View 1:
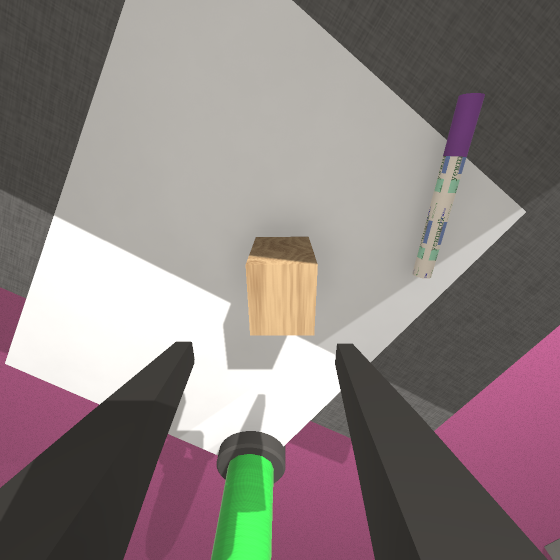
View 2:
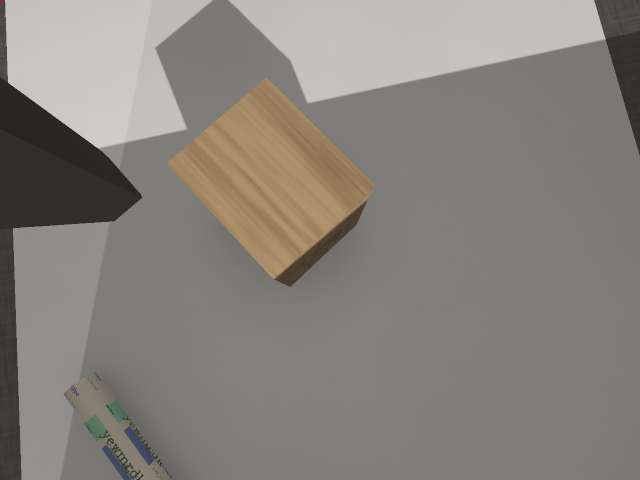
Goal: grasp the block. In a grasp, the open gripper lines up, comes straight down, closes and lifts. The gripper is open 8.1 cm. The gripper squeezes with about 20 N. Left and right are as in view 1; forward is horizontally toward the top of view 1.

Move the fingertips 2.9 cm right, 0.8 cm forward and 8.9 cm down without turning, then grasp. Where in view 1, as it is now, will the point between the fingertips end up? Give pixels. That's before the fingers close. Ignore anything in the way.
(305, 277)

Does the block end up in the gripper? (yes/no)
no

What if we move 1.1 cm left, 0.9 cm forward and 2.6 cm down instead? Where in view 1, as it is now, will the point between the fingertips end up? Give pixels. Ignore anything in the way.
(249, 314)

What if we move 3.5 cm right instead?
(326, 352)
